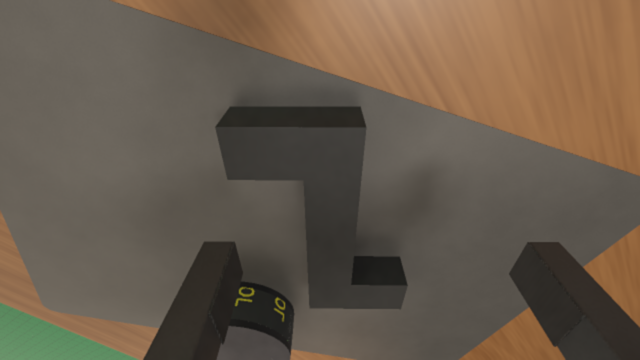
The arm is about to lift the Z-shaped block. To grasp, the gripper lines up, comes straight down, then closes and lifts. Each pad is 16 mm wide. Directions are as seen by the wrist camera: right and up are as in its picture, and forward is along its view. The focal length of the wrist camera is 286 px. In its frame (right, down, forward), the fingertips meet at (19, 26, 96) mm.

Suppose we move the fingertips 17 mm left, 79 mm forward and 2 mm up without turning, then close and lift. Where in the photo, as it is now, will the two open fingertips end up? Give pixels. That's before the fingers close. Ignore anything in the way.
(248, 219) and (400, 219)

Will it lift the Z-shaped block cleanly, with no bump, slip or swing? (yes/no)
yes

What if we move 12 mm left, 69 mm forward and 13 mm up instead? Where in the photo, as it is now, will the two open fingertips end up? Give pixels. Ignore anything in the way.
(252, 203) and (414, 203)

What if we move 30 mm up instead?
(239, 169) and (517, 168)
